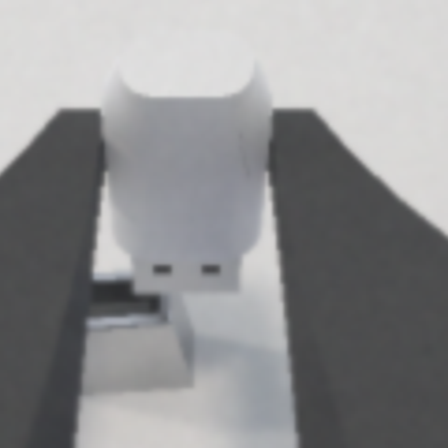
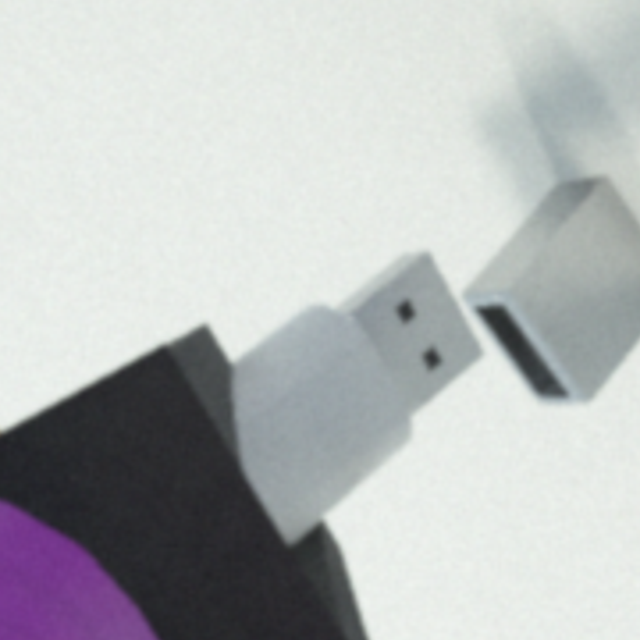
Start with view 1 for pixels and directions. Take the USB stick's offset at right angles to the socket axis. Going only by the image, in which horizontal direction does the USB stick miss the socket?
Rightward
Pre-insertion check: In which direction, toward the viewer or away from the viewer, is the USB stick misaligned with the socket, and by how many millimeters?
Toward the viewer, 3.2 mm
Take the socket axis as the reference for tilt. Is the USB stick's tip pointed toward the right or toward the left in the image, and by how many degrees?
Toward the left, 8°
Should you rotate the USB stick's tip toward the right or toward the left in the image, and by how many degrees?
Toward the right, 8°
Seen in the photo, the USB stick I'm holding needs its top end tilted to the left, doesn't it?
Yes
